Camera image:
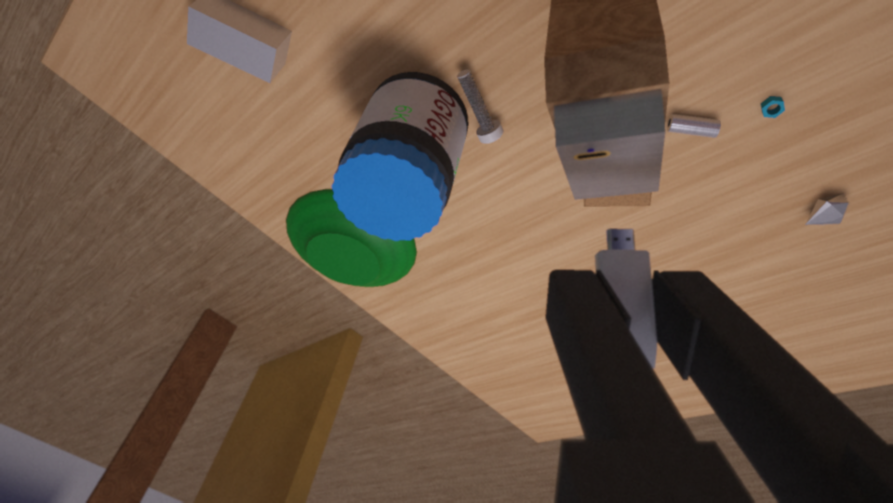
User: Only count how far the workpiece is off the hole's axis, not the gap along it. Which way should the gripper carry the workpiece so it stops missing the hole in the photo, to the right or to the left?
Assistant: It should carry it to the left.
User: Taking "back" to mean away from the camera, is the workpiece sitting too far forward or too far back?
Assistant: too far back
